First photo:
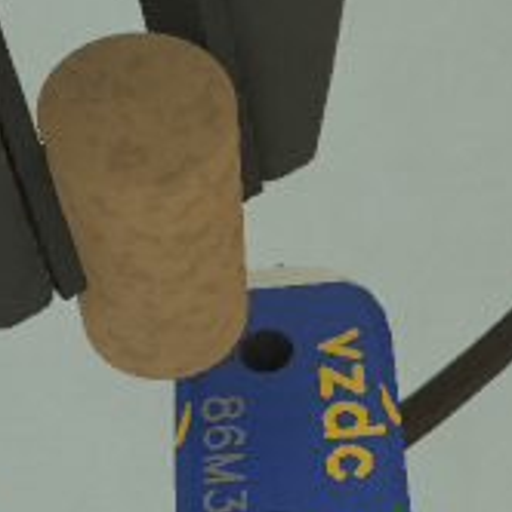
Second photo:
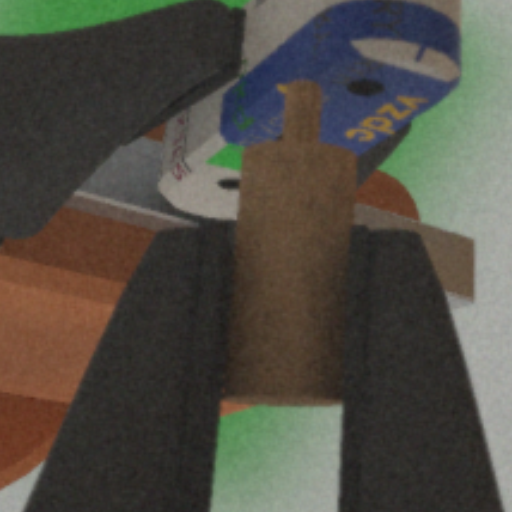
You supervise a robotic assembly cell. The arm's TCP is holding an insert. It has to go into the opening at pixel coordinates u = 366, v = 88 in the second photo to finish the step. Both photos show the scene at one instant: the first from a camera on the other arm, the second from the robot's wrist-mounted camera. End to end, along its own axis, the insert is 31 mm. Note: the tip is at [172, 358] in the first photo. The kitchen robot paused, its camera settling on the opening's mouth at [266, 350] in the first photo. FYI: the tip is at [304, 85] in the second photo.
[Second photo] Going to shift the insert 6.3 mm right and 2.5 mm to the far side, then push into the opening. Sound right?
Not yet. Swing the insert's rear end 8 degrees to the near side, pivoting on its tip. Then make that move, and guide it straight in.
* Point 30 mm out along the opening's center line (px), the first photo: [219, 63]
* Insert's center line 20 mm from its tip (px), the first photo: [151, 208]
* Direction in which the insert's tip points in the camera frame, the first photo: [-0.10, 0.53, 0.84]
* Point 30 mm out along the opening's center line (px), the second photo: [354, 382]
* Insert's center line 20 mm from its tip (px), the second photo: [291, 285]
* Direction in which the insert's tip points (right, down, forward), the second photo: [0.02, -0.92, 0.39]
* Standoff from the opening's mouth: 1.2 mm
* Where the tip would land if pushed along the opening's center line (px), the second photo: [305, 74]
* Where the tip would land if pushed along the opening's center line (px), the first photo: [174, 367]
